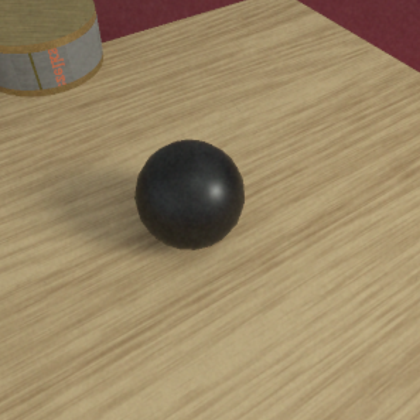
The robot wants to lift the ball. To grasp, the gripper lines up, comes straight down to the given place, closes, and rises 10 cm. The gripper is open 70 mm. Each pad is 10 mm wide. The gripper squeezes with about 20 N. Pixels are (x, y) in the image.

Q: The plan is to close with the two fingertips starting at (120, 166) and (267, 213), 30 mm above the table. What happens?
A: It's held firmly, and lifts cleanly.
